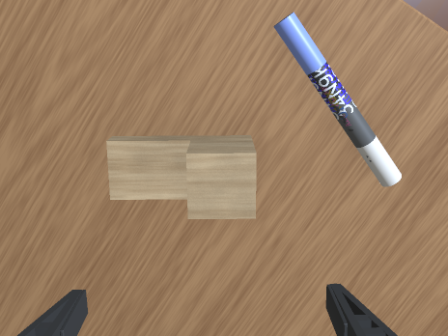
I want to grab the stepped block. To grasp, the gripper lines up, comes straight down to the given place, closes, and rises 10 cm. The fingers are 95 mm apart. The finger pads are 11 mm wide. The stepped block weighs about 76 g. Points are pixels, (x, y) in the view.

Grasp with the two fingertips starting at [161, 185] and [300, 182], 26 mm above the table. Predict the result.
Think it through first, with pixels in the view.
Way in: clear.
The fingers overlap it by 23 mm from their tips.
Width at the pads: 43 mm
Once gripped, the pads press on it head-on.
Weight: about 76 g
Center of mass: [200, 172], 16 mm horizontally from the middle of where it's gripped
The pads can hold that.
Answer: It's held firmly, and lifts cleanly.
